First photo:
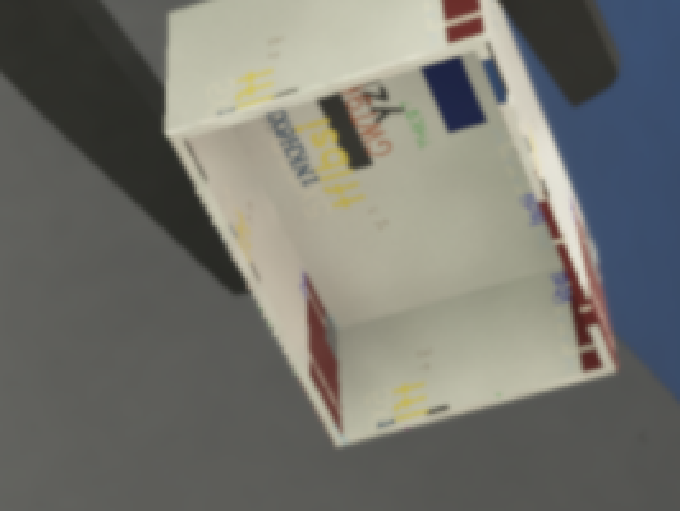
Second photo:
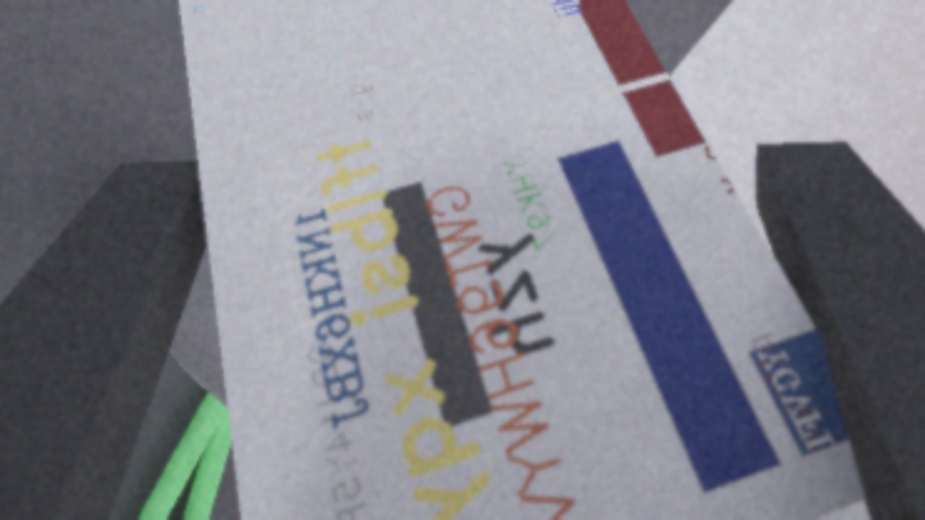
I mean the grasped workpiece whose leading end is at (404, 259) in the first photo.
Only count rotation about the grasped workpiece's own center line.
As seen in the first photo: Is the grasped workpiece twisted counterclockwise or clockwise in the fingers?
Clockwise
